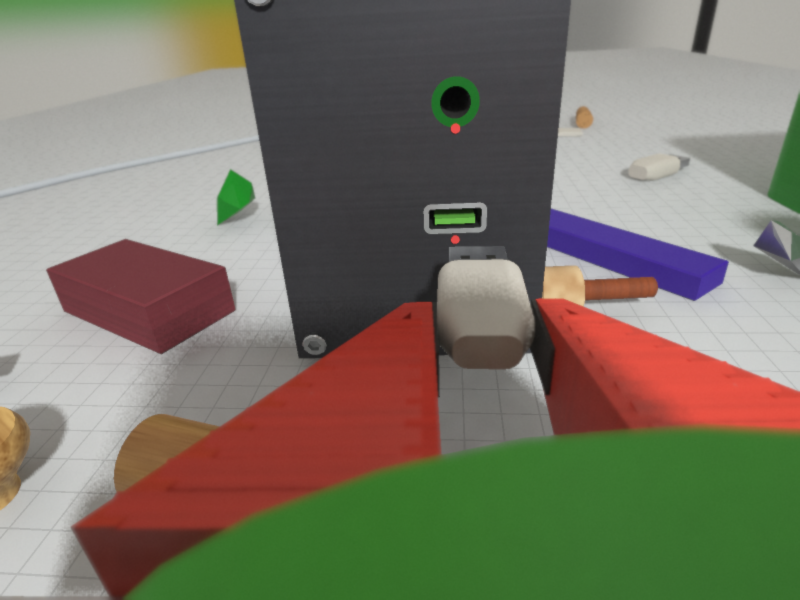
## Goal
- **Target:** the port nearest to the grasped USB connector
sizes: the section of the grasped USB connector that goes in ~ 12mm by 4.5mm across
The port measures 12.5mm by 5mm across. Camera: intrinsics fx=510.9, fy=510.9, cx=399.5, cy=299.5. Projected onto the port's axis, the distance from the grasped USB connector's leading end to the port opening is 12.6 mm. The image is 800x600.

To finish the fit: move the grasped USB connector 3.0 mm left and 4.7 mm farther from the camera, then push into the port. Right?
No. That move goes the wrong way. Tilt the grasped USB connector's back end 3° right, pivoting on its tip. Move the grasped USB connector 3.0 mm left and 4.7 mm closer to the camera. Then push it straight in.
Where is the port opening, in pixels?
(455, 218)
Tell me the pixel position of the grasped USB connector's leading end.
(476, 255)
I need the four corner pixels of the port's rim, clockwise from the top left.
(428, 209), (481, 207), (481, 227), (429, 229)
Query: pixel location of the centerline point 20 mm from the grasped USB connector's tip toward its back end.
(481, 300)
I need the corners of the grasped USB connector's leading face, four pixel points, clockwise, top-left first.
(449, 246), (504, 245), (503, 264), (449, 264)
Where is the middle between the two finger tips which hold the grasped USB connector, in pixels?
(482, 322)
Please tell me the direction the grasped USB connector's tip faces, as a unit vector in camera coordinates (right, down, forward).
[0.08, -0.50, 0.86]
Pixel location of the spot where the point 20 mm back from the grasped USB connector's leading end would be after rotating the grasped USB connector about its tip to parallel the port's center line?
(487, 299)
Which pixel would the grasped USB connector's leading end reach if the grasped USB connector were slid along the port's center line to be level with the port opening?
(471, 233)
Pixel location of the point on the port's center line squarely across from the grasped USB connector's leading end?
(458, 239)
